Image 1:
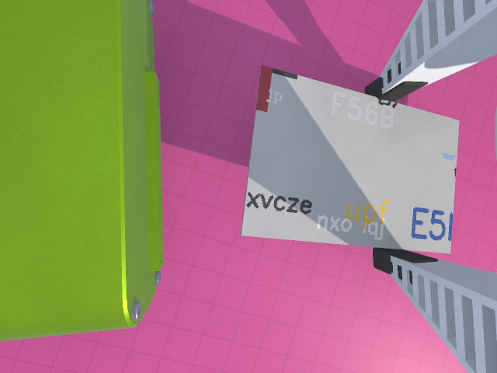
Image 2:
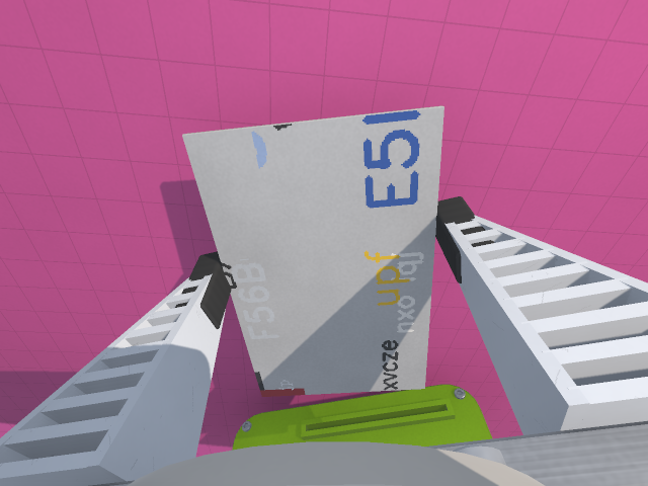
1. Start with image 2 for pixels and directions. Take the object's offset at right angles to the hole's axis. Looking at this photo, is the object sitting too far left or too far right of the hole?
It's sitting too far left.

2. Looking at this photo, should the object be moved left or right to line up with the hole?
It should be moved right.

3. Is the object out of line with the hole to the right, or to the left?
left

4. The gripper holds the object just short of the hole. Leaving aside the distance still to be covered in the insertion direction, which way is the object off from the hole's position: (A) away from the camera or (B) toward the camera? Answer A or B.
B

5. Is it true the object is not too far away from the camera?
Yes

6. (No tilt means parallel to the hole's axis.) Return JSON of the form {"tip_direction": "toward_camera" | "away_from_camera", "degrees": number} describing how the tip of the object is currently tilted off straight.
{"tip_direction": "toward_camera", "degrees": 5}

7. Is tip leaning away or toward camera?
toward

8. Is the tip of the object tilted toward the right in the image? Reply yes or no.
no

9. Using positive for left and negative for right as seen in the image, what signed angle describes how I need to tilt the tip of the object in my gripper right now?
-11°

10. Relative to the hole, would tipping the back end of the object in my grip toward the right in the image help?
No
